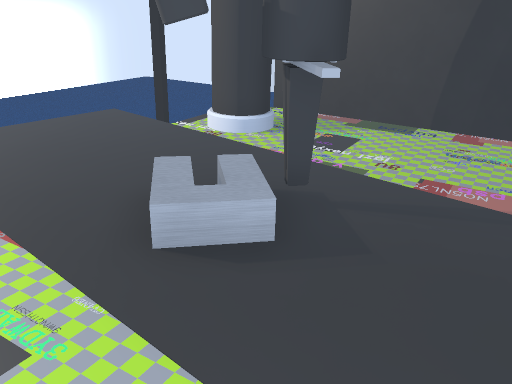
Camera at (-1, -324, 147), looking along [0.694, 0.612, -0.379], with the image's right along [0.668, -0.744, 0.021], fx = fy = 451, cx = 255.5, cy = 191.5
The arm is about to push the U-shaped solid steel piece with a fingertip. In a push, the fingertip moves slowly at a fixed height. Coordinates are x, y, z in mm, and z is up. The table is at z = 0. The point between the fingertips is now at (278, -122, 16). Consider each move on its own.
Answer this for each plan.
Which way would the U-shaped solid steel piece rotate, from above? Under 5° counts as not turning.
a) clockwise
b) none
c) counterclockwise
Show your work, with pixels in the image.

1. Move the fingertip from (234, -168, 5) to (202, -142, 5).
Center of mass: (209, 196)
Path: (309, 230) to (251, 234)
Looking along the push, its line passes 43 mm left of the center of mass.
Pushing on the left turns it clockwise.
Answer: a

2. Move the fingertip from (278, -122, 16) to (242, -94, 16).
Center of mass: (209, 196)
Path: (296, 183) to (241, 185)
Looking along the push, its line passes 19 mm right of the center of mass.
Pushing on the right turns it counterclockwise.
Answer: c

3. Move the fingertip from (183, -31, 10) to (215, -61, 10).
Center of mass: (209, 196)
Path: (131, 191) to (187, 191)
Looking along the push, its line passes 26 mm left of the center of mass.
Pushing on the left turns it clockwise.
Answer: a

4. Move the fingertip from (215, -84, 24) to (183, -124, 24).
Center of mass: (209, 196)
Path: (206, 181) to (212, 209)
Looking along the push, its line passes 1 mm right of the center of mass.
That leaves almost no lever to turn it.
Answer: b

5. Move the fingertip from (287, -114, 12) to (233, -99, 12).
Center of mass: (209, 196)
Path: (295, 182) to (237, 195)
Looking along the push, its line passes 1 mm right of the center of mass.
That leaves almost no lever to turn it.
Answer: b

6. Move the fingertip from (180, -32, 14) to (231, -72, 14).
Center of mass: (209, 196)
Path: (129, 188) to (211, 184)
Looking along the push, its line passes 30 mm left of the center of mass.
Pushing on the left turns it clockwise.
Answer: a
